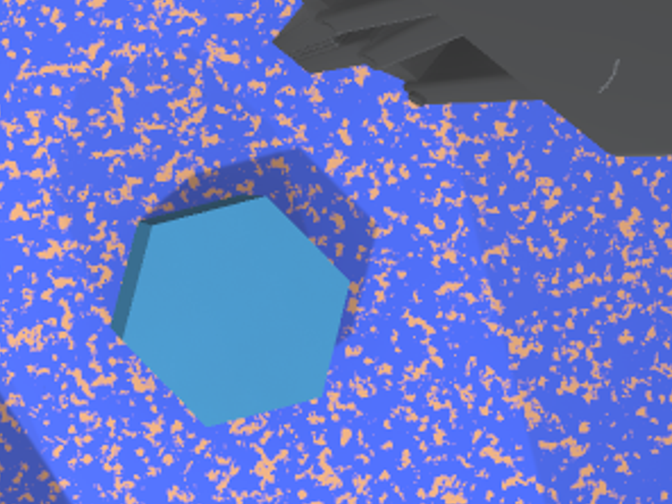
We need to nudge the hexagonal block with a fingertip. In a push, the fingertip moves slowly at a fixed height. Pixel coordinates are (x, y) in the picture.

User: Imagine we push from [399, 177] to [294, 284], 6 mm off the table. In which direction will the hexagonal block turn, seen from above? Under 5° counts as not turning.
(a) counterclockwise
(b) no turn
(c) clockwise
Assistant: c
